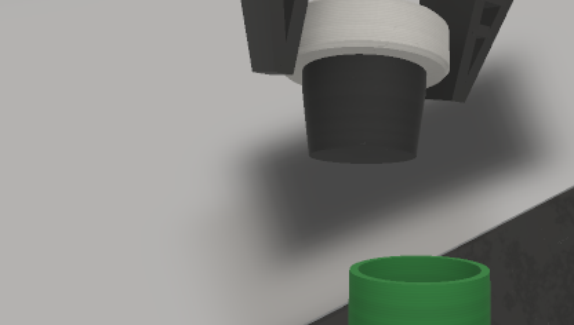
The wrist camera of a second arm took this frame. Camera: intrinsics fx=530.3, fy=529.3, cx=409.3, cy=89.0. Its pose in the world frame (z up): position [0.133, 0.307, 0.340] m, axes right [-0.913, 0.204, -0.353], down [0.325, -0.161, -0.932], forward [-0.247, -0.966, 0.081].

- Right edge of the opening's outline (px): (480, 268)
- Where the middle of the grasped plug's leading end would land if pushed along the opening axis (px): (360, 275)
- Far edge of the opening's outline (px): (416, 256)
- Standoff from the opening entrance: 24.7 mm
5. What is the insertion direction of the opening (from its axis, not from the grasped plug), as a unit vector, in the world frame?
[0.36, -0.04, -0.93]
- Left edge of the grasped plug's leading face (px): (309, 156)
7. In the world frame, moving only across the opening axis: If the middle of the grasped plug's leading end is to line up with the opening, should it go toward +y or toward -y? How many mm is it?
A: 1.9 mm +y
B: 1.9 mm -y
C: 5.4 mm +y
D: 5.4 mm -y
D
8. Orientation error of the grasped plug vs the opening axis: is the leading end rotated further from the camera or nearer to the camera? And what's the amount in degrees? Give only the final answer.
Nearer, 8°
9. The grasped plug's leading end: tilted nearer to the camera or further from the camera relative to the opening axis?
Nearer
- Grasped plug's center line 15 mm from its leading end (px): (364, 89)
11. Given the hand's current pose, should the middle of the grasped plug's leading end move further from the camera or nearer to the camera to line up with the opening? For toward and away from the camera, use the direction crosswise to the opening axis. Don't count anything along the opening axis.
Further
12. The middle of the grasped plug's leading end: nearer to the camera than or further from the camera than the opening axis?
Nearer
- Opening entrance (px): (419, 268)
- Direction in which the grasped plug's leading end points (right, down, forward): [0.00, 0.96, -0.27]
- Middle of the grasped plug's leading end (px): (363, 156)
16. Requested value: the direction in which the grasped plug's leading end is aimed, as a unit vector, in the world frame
[0.38, 0.11, -0.92]
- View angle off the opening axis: 79°
